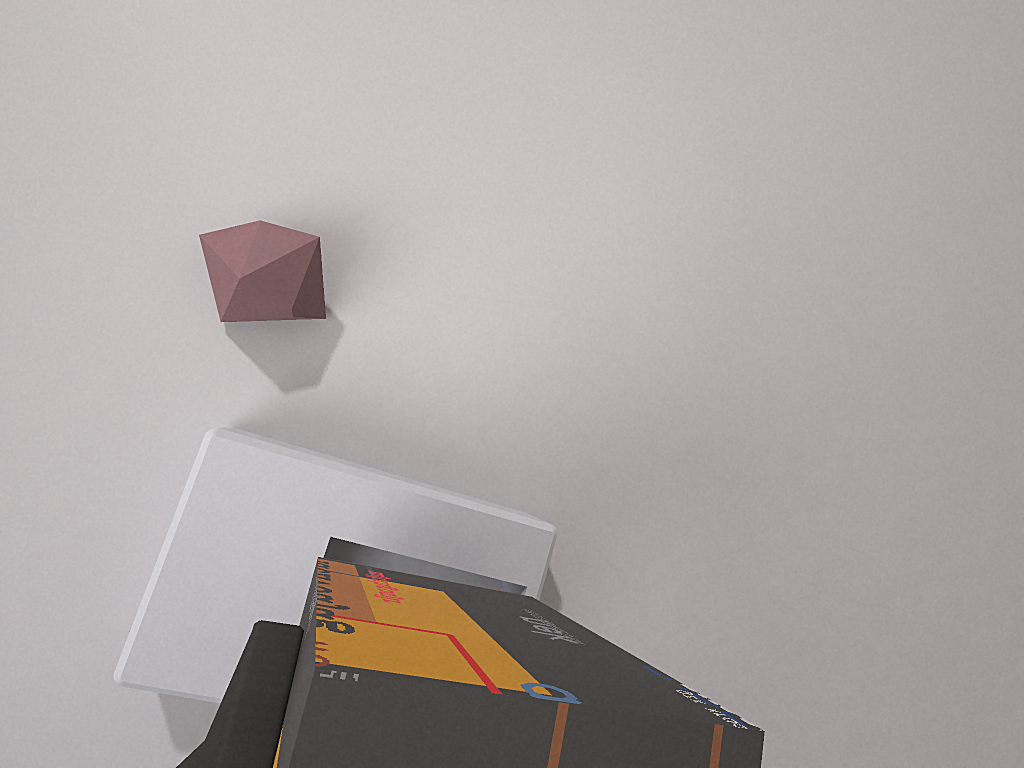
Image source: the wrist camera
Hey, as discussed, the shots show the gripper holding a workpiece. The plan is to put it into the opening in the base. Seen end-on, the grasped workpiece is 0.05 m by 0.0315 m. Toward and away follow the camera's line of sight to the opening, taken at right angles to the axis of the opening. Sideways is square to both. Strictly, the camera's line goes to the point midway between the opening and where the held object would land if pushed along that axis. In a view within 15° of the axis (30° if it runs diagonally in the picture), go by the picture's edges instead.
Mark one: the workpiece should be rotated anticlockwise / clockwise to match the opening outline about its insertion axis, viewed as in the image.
clockwise
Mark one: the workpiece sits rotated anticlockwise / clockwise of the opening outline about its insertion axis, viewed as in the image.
anticlockwise
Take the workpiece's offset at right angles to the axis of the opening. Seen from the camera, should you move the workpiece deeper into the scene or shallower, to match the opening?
Deeper
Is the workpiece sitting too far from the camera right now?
No
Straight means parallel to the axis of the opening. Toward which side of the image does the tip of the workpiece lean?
Left
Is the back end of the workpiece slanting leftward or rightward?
It slants rightward.
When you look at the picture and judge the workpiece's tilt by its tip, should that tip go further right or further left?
The tip should go further right.
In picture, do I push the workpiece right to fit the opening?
Yes
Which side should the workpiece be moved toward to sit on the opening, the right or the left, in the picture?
right
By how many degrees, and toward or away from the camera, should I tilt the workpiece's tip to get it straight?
4.4 degrees, toward the camera.
